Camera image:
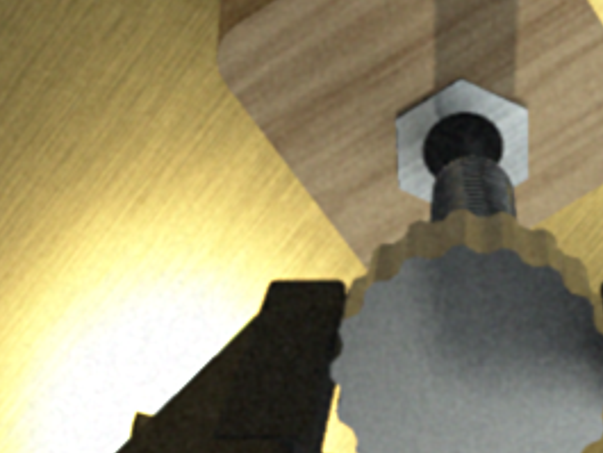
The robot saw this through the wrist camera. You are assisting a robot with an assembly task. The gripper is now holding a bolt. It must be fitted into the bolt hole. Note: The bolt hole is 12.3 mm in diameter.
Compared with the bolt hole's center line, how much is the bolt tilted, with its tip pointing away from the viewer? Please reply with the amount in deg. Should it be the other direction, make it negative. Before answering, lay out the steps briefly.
Tip at (473, 194)
50 mm back along its center line: (473, 337)
If it were straight, that would be at (537, 400)
The difference has a component of 73.5 px toward the viewer
At about 7.7 px/mm, that's 73.5 / 7.7 = 9.5 mm
Its rear end leans asin(9.5 / 50) = 11° that way, so its tip points away from the viewer
Answer: 11

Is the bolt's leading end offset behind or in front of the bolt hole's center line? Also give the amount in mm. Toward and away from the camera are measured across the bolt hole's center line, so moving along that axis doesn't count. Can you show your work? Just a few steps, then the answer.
Tip at (473, 194), bolt hole at (463, 149)
Gap along the axis ≈ 11.1 mm
Pushed straight in, it lands at (462, 161)
Its miss has a component of 10.8 px away from the viewer
Scale that way ≈ 6.05 px/mm
Offset = 10.8 / 6.05 = 1.8 mm
Answer: 1.8 mm behind

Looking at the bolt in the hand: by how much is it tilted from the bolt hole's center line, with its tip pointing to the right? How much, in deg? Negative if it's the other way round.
5
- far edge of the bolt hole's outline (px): (474, 184)
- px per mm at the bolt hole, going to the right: 6.8
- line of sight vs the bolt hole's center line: 26°
